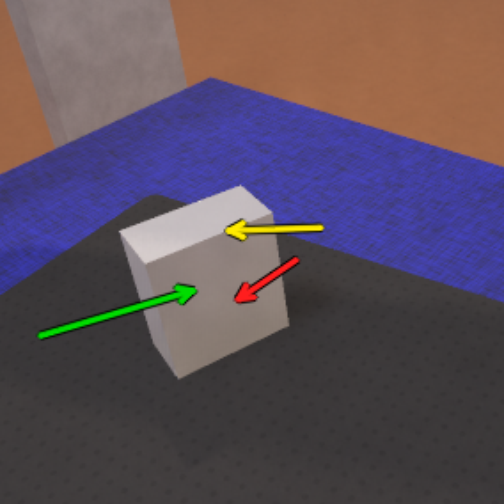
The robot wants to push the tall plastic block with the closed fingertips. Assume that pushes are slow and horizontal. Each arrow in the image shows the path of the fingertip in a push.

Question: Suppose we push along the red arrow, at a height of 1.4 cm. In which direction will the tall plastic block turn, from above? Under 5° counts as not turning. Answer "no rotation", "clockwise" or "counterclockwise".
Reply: no rotation
